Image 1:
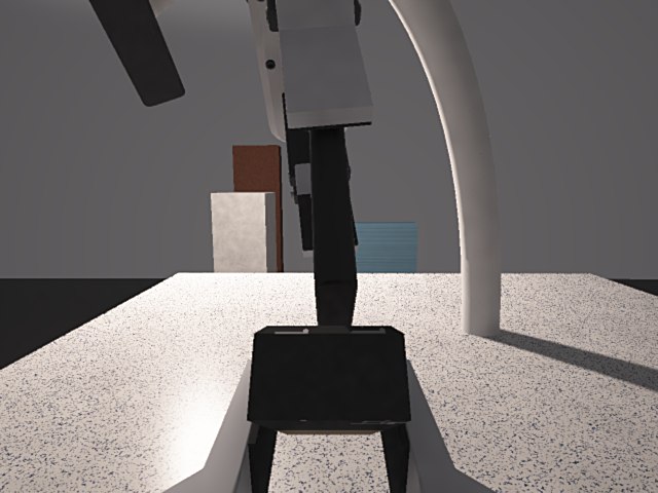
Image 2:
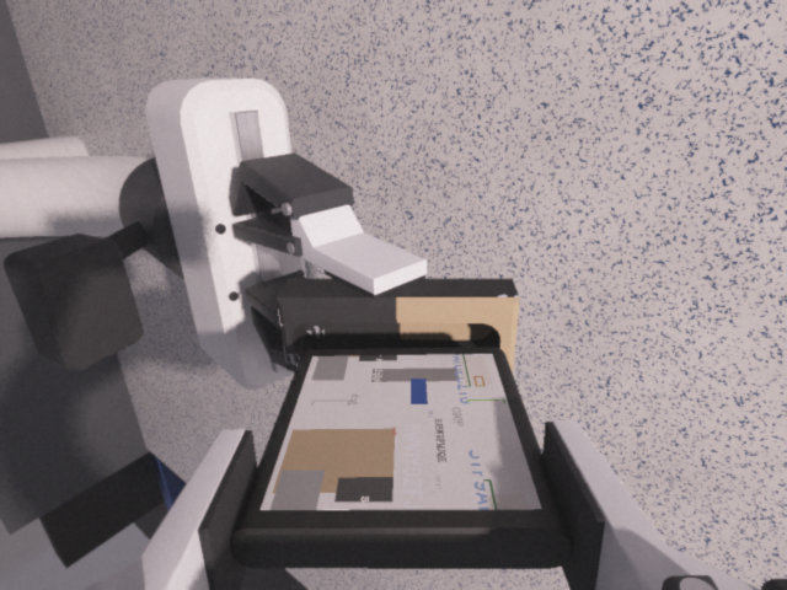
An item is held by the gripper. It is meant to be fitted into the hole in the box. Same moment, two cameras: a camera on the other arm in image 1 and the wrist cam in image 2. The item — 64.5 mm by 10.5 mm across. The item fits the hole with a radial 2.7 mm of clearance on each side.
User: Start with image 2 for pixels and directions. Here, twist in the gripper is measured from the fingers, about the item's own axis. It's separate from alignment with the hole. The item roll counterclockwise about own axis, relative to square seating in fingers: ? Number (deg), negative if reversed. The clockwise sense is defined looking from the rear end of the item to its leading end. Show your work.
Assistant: Across its leading end, its midline runs from (303, 363) to (502, 360)
Square in the fingers, that would run from (303, 362) to (502, 360)
So it's rolled about 0°
Answer: 0
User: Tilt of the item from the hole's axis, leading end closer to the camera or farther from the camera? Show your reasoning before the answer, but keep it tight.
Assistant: If it were straight, the item would be seen about 34° from end-on
It's seen about 31° from end-on
Its rear end leans 34 - 31 = 3° closer to the camera, so its leading end points farther from the camera
Answer: Farther
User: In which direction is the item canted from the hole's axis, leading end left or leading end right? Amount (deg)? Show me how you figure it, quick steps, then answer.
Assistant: Leading end at (402, 361)
50 mm back along its center line: (400, 478)
If it were straight, that would be at (391, 486)
The difference has a component of 8.3 px right
At about 4.5 px/mm, that's 8.3 / 4.5 = 1.8 mm
Its rear end leans asin(1.8 / 50) = 2° that way, so its leading end points left
Answer: 2° left
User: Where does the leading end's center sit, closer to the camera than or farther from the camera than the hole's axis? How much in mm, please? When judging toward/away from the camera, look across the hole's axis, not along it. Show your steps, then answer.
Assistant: Image 2: leading end at (402, 361), hole at (394, 343)
Image 1: leading end at (334, 326), hole at (335, 361)
Let g be the gap along the axis, d the offset away from image 2's camera, and s the offset to the right in image 2
s ≈ 3.1 mm
In image 2 it looks 5.4 mm out along the axis: 0.53 g + 0.85 d - 0.01 s = 5.4
In image 1 it looks 10.0 mm out along the axis: 0.98 g + 0.02 d - 0.18 s = 10.0
Solving: g = 10.8 mm, d = -0.3 mm
Answer: 0.3 mm closer
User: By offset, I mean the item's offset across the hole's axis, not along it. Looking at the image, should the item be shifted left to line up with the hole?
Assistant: Yes
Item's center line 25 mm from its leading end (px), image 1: (330, 252)
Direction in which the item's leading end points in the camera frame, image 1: [0.05, 0.88, -0.48]
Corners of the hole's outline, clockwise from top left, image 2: (289, 322), (501, 323), (498, 364), (295, 362)
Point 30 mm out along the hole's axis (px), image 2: (388, 399)
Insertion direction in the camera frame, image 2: [0.06, -0.44, 0.90]
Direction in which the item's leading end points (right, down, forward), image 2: [0.02, -0.39, 0.92]
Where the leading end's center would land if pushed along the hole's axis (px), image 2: (404, 343)
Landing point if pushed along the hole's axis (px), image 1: (335, 363)
